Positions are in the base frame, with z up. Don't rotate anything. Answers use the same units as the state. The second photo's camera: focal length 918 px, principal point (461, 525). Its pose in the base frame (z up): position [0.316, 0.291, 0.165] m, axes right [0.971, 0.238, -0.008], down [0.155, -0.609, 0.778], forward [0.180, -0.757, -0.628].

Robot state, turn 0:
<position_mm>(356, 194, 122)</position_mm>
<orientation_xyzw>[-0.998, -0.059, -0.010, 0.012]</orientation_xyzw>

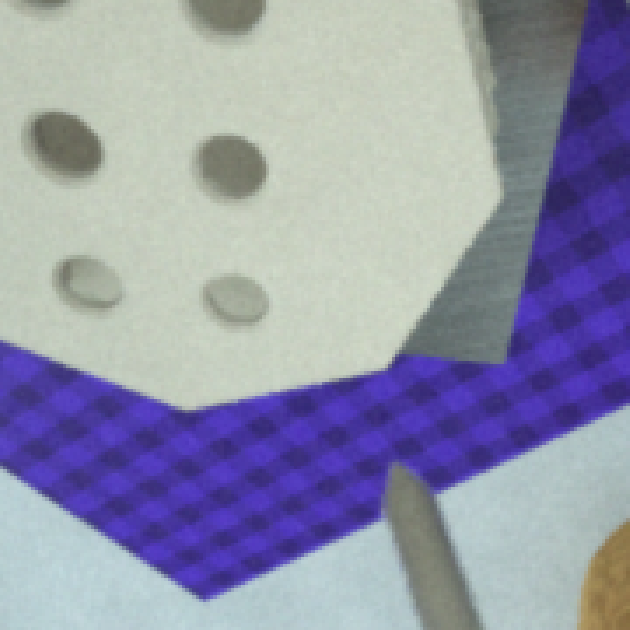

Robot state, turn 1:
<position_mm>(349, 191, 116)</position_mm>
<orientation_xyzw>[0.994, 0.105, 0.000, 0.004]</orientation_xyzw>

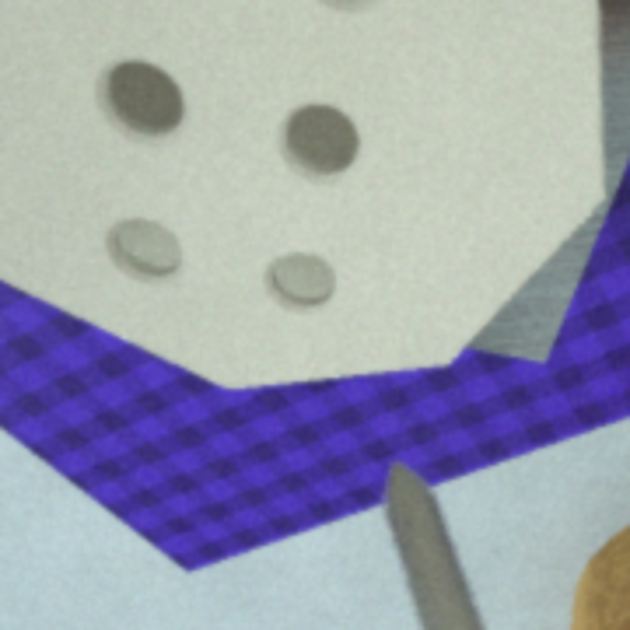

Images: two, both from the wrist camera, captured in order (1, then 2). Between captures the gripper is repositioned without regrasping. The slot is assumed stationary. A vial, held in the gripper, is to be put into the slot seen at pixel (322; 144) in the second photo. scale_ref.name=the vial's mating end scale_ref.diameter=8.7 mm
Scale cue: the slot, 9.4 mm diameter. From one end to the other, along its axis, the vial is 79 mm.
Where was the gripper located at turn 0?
(356, 194, 122)
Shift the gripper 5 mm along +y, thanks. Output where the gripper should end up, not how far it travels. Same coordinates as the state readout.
(349, 196, 116)
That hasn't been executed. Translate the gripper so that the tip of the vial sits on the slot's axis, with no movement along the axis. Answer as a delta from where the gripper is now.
(-18, 39, 0)
